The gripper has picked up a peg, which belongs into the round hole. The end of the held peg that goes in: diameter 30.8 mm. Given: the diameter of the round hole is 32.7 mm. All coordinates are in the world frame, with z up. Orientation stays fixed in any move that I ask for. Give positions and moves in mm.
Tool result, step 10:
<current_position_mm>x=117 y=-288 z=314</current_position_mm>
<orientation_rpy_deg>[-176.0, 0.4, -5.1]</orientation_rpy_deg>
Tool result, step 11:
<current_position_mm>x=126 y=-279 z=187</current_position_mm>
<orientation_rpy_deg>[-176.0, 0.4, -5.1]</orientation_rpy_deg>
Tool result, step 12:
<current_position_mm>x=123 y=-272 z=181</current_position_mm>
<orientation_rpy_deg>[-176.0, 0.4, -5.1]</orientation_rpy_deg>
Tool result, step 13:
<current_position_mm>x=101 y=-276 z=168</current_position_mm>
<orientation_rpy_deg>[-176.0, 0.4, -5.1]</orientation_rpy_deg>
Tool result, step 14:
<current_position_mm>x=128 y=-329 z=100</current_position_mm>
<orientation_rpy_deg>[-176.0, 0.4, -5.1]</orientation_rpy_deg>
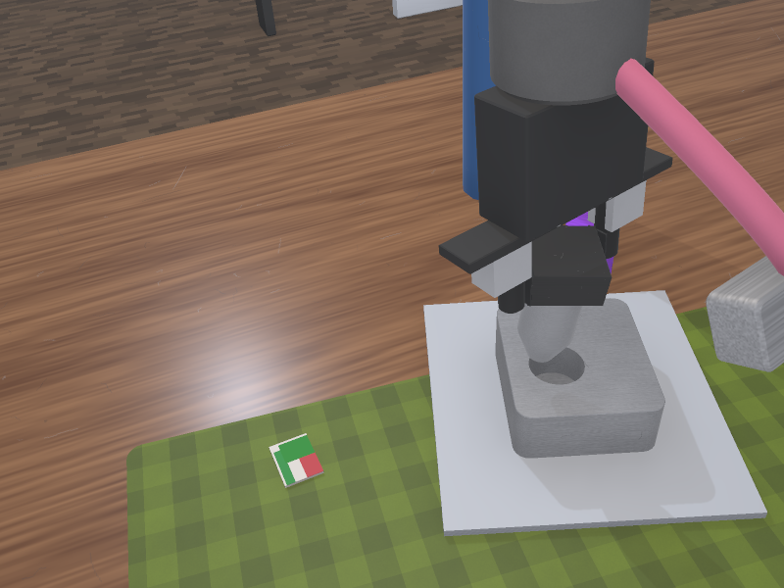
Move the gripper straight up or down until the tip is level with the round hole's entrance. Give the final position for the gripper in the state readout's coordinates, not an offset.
x=128 y=-329 z=80
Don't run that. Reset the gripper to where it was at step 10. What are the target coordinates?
x=117 y=-288 z=314
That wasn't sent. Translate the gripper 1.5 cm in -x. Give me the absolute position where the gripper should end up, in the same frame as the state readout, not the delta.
x=113 y=-329 z=100
